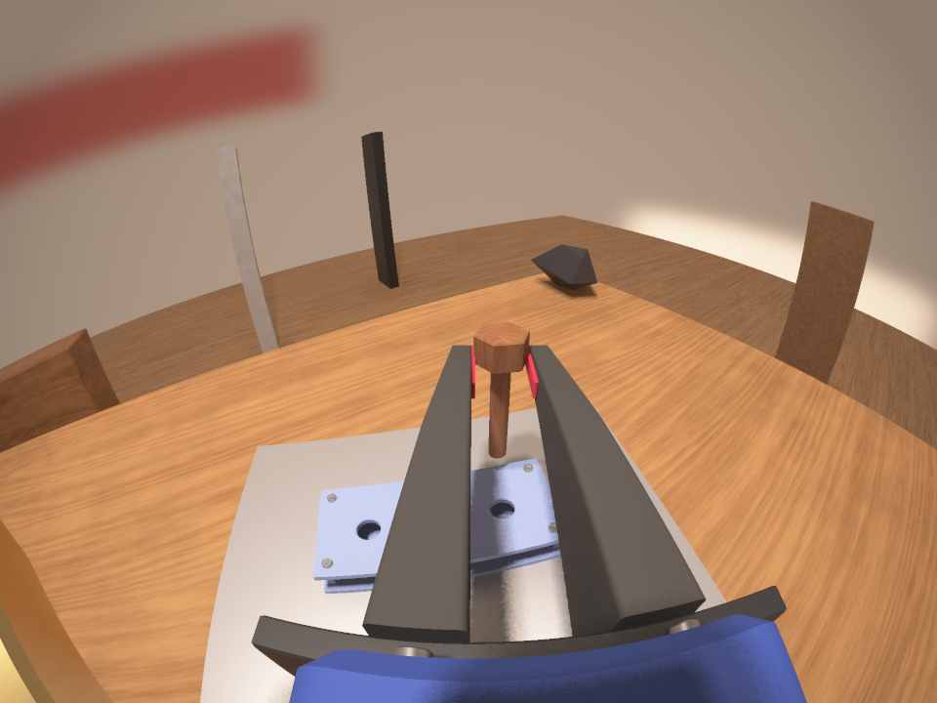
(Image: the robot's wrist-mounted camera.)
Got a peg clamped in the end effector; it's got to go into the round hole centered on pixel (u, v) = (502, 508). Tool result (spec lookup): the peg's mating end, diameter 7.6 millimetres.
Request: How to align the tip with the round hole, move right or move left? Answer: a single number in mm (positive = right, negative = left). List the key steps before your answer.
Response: Tip at (497, 452), round hole at (502, 508)
Gap along the axis ≈ 8.0 mm
Pushed straight in, it lands at (497, 465)
Its miss has a component of 4.9 px left
Scale that way ≈ 2.42 px/mm
Offset = 4.9 / 2.42 = 2.0 mm
Answer: 2.0
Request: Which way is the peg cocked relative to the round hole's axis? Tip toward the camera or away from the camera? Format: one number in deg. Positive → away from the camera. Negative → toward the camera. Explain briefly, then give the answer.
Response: Tip at (497, 452)
50 mm back along its center line: (501, 347)
If it were straight, that would be at (495, 349)
The difference has a component of 2.5 px away from the camera
At about 1.41 px/mm, that's 2.5 / 1.41 = 1.8 mm
Its top leans asin(1.8 / 50) = 2° that way, so its tip points toward the camera
Answer: -2
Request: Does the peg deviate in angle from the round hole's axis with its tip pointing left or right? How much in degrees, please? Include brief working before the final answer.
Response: Tip at (497, 452)
50 mm back along its center line: (501, 347)
If it were straight, that would be at (495, 349)
The difference has a component of 6.8 px right
At about 2.85 px/mm, that's 6.8 / 2.85 = 2.4 mm
Its top leans asin(2.4 / 50) = 3° that way, so its tip points left
Answer: 3 degrees left
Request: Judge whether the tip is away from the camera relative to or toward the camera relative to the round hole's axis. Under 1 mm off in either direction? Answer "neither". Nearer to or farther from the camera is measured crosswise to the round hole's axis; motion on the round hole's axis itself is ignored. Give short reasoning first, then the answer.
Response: Tip at (497, 452), round hole at (502, 508)
Gap along the axis ≈ 8.0 mm
Pushed straight in, it lands at (497, 465)
Its miss has a component of 43.2 px away from the camera
Scale that way ≈ 1.81 px/mm
Offset = 43.2 / 1.81 = 23.9 mm
Answer: Away
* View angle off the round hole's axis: 37 degrees
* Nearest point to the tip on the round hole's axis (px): (502, 495)
